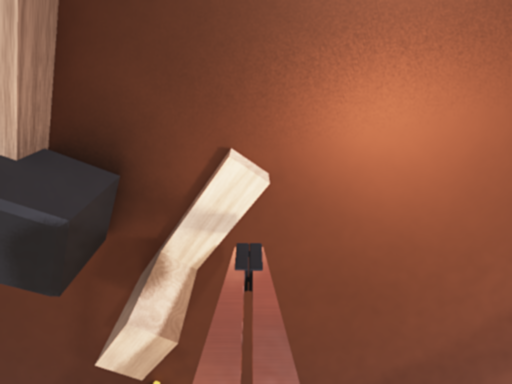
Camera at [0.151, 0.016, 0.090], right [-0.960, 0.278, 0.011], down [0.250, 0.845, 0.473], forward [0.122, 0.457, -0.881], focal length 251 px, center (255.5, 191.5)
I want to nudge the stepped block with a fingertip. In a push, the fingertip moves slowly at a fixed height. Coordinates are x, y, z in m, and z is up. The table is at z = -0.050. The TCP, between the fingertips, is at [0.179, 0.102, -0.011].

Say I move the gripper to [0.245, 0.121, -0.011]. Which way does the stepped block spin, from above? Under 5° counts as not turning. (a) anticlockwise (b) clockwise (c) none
c

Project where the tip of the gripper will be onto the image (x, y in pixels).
[151, 301]

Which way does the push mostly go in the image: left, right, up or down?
left
